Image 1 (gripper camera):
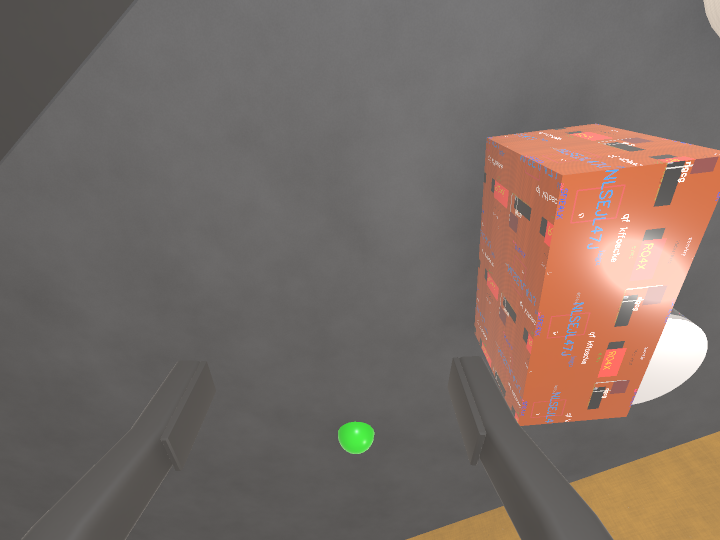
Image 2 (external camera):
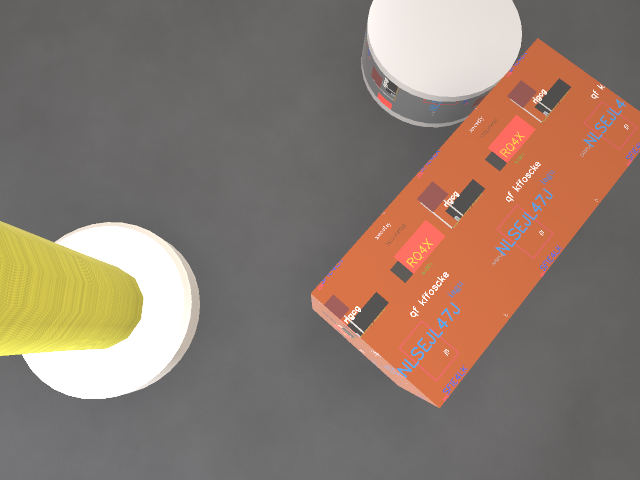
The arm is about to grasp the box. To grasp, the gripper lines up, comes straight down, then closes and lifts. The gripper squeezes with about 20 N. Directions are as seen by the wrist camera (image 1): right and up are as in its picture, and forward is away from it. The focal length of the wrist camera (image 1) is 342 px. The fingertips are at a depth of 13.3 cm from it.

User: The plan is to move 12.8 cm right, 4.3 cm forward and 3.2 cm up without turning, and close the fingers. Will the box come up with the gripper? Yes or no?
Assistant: Yes

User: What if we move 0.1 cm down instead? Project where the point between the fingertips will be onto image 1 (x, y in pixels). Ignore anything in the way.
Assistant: (331, 375)

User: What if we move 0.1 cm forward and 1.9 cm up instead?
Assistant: (331, 325)
